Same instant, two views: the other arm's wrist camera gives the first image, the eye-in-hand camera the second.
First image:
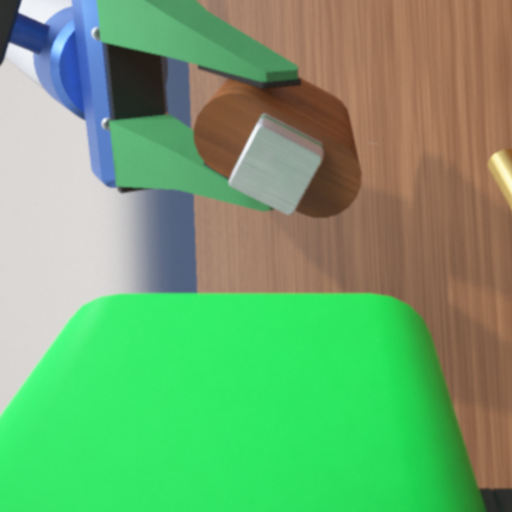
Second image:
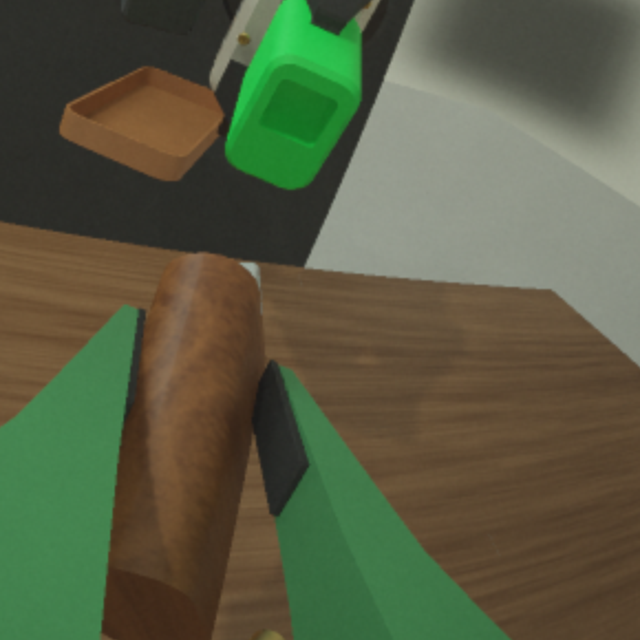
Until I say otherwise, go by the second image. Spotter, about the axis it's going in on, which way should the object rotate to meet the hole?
Clockwise
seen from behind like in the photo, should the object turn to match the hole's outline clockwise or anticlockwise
clockwise
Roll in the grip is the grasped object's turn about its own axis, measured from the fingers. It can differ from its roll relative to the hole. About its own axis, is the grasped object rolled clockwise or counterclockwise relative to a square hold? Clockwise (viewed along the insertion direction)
counterclockwise
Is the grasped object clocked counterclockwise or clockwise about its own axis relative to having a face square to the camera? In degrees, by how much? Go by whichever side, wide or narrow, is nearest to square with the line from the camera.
14° counterclockwise
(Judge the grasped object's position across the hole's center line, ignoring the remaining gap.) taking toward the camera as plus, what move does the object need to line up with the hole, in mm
+2.4 mm
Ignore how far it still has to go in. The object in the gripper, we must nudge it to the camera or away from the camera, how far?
To the camera, 2.4 mm.
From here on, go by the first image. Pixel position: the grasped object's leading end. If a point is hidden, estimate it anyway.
(275, 171)
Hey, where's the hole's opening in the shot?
(203, 388)
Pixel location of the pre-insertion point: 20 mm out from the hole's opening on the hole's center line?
(224, 312)
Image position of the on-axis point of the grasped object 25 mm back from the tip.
(281, 143)
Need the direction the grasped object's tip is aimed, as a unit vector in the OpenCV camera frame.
[0.00, 0.34, -0.94]
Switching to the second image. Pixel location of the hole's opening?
(298, 113)
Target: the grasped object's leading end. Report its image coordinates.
(224, 286)
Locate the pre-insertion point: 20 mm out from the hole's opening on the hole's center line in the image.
(292, 155)
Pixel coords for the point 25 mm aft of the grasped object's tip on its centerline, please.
(202, 378)
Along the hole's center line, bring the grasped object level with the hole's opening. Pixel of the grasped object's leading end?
(263, 115)
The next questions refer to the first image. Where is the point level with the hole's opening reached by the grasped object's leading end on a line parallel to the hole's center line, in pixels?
(241, 327)
